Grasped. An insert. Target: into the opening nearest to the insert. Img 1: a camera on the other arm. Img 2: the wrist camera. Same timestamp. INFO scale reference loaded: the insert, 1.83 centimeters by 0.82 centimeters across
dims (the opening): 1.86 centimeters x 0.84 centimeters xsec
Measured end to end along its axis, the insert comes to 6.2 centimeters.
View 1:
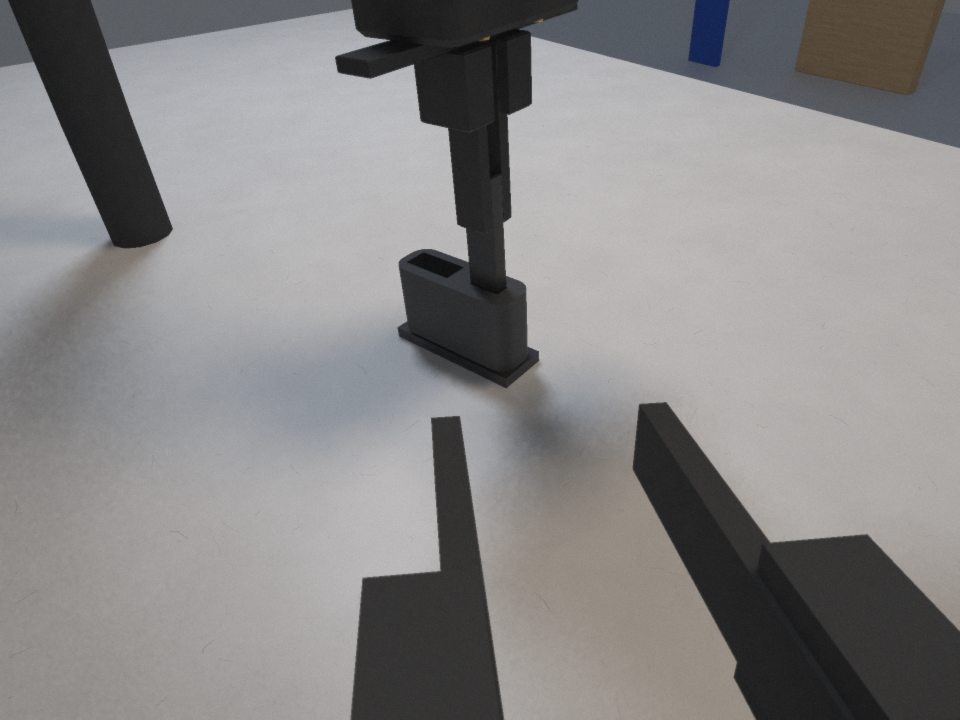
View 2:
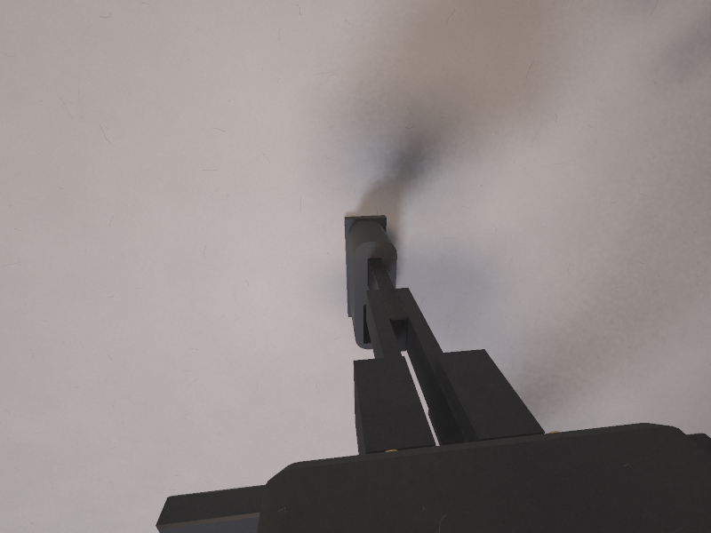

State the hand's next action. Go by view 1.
It's lined up and straight, so slide it straight in.
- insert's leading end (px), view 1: [488, 284]
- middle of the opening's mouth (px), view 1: [488, 285]
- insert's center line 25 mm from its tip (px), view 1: [485, 242]
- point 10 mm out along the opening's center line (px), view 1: [487, 268]
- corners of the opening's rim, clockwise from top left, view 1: [469, 283], [480, 276], [507, 286], [497, 294]
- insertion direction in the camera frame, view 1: [0.06, 0.79, 0.61]
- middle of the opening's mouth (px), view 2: [374, 272]
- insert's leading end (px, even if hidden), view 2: [374, 272]
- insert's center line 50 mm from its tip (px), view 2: [392, 320]
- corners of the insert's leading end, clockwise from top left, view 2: [368, 259], [380, 259], [380, 284], [368, 285]
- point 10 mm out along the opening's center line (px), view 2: [377, 279]
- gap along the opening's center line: 0.2 mm
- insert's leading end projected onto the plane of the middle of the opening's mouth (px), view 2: [374, 272]
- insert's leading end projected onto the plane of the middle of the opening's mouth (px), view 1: [488, 285]
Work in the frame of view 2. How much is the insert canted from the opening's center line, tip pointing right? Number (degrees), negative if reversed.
0
